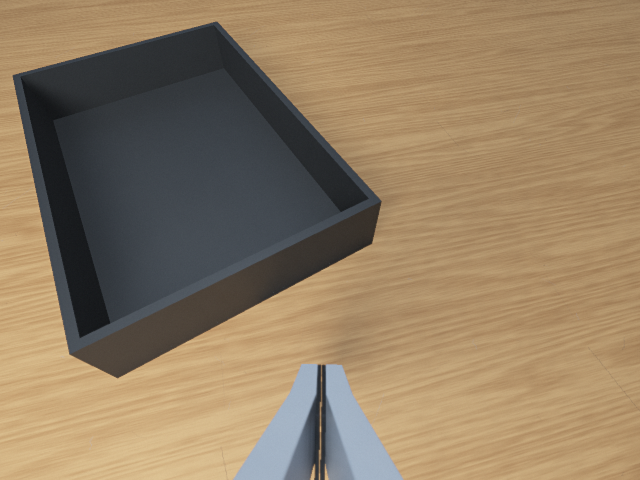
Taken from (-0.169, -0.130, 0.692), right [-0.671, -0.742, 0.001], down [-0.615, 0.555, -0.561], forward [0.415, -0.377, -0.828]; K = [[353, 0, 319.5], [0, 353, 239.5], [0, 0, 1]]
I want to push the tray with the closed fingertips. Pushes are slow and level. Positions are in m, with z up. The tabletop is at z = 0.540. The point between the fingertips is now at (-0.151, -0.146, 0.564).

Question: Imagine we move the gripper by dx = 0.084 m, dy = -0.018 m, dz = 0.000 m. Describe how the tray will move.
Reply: It slides along with almost no turn.
